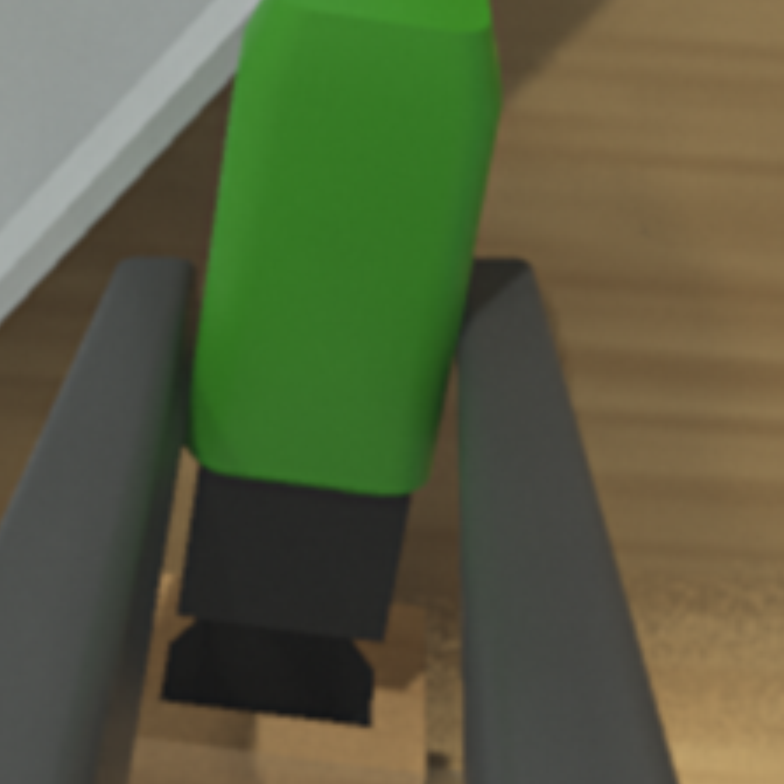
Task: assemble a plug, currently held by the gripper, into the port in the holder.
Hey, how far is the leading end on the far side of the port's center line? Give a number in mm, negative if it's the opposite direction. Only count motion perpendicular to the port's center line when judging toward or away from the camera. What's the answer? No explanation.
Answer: 0
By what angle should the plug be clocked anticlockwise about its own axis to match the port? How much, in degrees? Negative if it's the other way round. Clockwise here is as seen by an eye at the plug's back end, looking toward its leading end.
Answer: 0
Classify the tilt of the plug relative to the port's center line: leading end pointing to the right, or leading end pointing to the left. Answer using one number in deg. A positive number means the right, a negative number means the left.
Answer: 0
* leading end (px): (283, 587)
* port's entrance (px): (270, 666)
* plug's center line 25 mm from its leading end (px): (327, 328)
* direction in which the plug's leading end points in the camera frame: [-0.16, 0.92, 0.35]
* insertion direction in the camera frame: [-0.16, 0.92, 0.35]
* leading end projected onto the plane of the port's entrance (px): (270, 666)
